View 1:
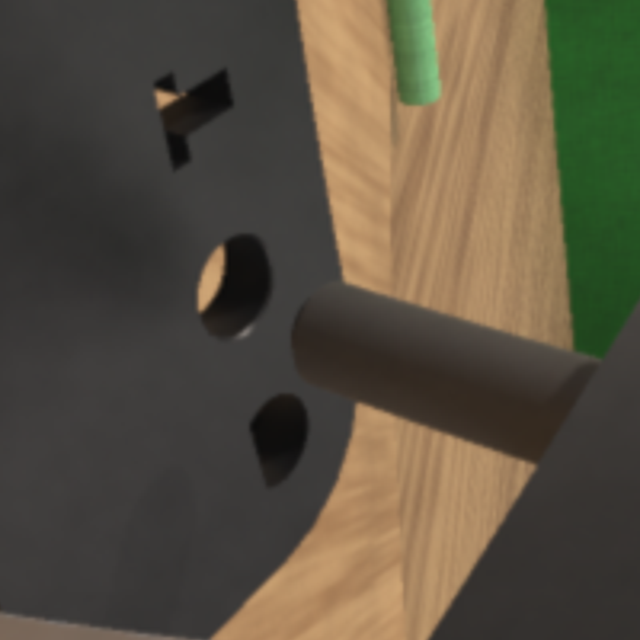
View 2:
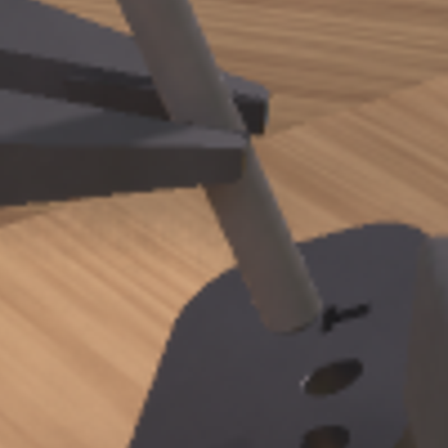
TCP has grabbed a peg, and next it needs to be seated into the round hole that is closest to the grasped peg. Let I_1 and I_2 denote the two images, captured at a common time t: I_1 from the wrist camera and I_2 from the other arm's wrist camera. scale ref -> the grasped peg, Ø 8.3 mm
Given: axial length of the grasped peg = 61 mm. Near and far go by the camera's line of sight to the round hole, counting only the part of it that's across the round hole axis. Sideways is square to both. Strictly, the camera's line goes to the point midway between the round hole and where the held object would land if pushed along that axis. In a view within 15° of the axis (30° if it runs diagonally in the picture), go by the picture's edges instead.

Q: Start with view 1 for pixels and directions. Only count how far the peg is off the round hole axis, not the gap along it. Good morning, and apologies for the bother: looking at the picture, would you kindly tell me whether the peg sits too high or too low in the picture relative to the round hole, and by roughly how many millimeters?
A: Too low, by 1.0 mm

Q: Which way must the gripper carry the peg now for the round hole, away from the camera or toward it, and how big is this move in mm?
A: Away from the camera, 1.2 mm.

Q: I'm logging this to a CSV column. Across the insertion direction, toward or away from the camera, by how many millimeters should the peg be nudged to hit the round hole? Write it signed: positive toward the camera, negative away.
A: -1.2

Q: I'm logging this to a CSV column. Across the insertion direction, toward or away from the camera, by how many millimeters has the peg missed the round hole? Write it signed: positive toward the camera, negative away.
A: 1.2
